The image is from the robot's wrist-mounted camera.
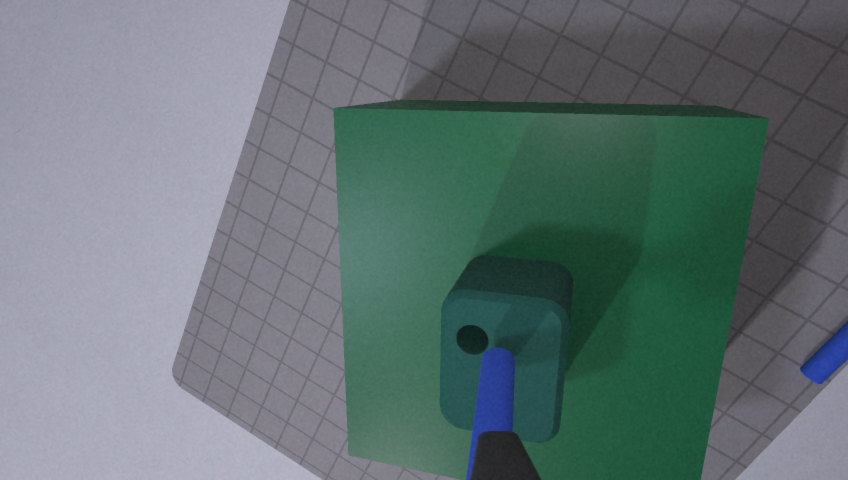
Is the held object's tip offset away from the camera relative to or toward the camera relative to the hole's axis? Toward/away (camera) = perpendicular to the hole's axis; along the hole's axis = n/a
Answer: Away

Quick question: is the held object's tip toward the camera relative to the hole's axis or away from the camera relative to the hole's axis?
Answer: Away

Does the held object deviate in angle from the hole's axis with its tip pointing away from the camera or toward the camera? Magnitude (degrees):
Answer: Toward, 3.8°

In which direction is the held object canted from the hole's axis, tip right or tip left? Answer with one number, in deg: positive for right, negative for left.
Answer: -8.0

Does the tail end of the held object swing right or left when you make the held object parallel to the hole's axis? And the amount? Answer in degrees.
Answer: Left, 8.0°

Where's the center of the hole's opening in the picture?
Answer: (472,339)

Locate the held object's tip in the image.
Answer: (498,360)

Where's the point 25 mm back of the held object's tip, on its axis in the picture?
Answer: (493,421)

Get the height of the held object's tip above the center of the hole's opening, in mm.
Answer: 3.0 mm

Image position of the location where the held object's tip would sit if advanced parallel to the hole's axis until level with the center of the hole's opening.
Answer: (500,355)

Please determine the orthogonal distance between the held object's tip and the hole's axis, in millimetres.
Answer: 9.0 mm
